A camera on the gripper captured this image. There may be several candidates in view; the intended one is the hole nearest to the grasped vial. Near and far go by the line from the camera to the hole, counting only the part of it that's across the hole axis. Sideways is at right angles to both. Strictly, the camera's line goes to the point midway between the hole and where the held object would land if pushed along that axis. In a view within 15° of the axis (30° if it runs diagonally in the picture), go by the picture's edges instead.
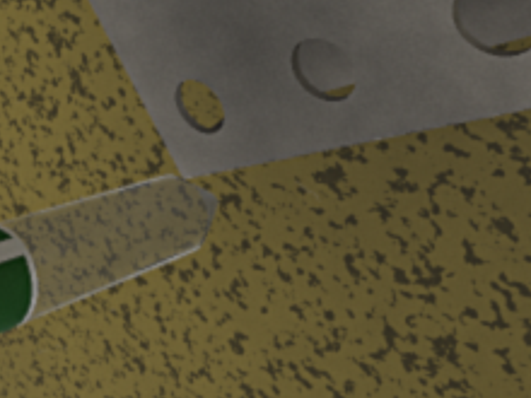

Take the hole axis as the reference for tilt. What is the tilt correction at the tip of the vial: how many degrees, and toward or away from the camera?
18° toward the camera
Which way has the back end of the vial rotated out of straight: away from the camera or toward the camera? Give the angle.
Toward the camera, 18°
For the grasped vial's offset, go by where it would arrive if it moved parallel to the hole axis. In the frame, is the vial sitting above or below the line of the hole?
Below
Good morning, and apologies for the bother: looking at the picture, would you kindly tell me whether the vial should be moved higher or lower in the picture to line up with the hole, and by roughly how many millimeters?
Higher, by 6 mm
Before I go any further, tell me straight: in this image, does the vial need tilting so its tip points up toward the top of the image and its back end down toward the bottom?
Yes
